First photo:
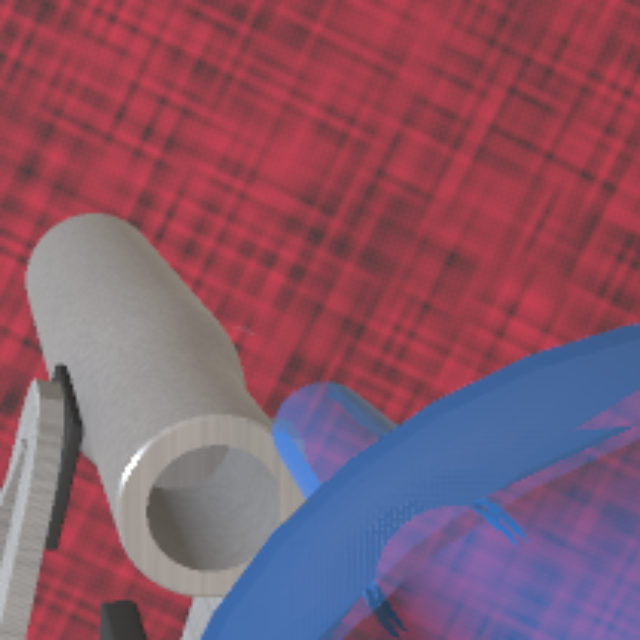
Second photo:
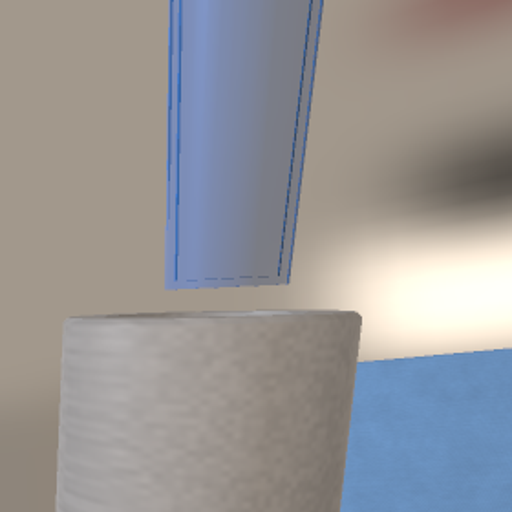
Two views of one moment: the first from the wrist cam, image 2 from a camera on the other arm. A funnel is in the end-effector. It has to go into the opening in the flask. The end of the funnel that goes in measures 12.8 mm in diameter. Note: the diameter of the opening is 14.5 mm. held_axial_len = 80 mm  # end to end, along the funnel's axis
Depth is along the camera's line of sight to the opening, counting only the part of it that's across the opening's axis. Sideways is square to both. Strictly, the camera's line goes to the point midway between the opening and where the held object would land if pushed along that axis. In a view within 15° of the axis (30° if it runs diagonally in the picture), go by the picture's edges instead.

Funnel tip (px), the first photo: [321, 429]
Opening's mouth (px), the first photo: [213, 509]
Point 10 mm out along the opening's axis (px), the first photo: [233, 545]
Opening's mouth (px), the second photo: [201, 314]
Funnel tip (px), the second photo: [225, 287]
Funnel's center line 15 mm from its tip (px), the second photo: [236, 119]
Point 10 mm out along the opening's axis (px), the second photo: [210, 184]
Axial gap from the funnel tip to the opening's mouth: 2.1 mm
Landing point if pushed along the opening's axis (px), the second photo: [223, 309]
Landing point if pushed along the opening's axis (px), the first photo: [316, 423]

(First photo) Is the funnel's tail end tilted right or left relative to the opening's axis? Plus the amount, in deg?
0.7° left

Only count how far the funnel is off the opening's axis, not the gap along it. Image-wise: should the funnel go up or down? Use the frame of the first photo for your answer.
Down

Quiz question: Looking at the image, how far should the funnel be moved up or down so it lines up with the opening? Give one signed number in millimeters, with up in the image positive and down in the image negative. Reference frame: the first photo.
-9.6 mm

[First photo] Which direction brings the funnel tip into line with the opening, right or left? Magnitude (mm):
10.4 mm left

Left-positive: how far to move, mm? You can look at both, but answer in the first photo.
10.4 mm
